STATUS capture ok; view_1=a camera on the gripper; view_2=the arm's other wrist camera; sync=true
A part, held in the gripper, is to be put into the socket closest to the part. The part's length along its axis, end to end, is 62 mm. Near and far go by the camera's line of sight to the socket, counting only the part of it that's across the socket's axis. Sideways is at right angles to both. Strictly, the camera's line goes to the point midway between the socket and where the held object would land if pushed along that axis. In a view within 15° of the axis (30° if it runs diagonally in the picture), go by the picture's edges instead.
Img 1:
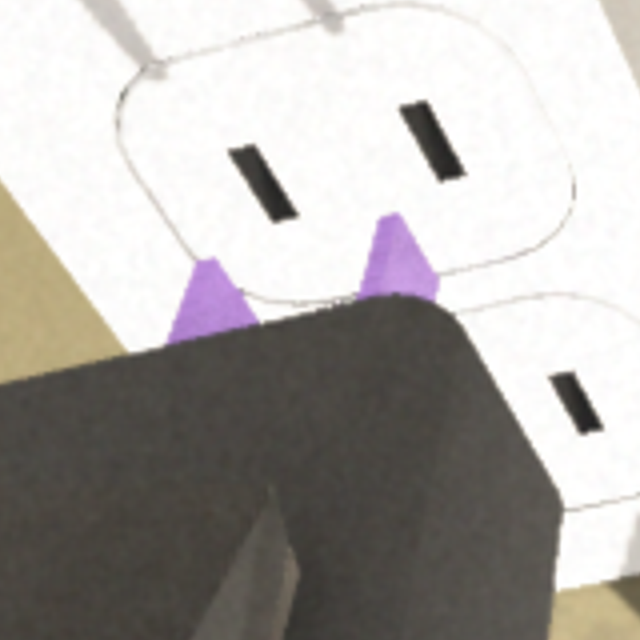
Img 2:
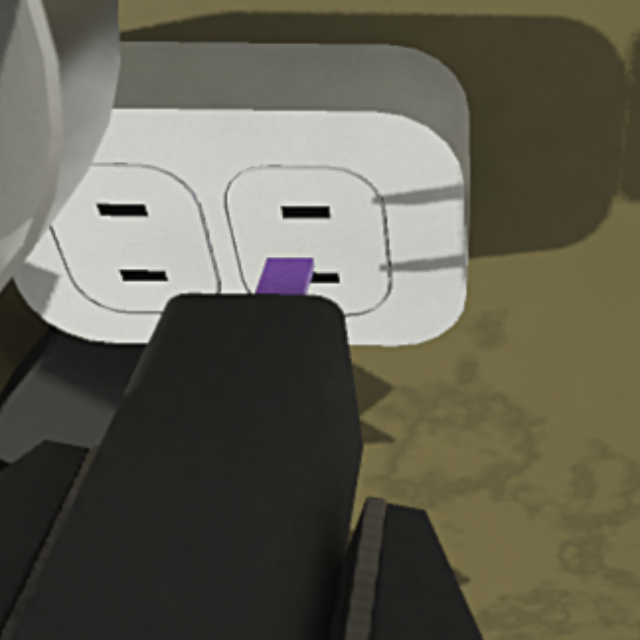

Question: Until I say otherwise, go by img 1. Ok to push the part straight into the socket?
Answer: Yes. It's lined up and straight, so push it straight in.

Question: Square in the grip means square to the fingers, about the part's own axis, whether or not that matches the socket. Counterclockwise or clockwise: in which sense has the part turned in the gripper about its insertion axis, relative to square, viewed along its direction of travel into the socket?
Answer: Counterclockwise

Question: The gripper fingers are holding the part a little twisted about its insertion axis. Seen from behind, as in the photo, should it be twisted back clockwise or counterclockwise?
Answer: Clockwise

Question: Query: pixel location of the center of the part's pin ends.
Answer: (319, 267)

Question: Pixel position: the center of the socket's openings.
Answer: (347, 163)

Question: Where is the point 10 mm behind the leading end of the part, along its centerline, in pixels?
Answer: (286, 381)

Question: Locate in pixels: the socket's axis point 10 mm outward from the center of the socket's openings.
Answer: (318, 262)

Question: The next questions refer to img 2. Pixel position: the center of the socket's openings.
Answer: (311, 246)

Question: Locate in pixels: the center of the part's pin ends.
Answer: (297, 294)

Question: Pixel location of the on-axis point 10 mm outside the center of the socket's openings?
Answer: (298, 290)

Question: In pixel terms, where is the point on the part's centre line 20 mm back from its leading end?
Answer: (265, 405)

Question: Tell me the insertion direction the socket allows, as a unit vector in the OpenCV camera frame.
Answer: [0.00, -0.61, 0.79]

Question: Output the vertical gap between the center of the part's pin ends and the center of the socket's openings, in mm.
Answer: 10

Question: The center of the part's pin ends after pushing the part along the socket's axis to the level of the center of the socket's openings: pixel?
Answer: (311, 247)

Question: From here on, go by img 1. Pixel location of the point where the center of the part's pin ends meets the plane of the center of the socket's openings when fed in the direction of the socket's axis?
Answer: (350, 162)
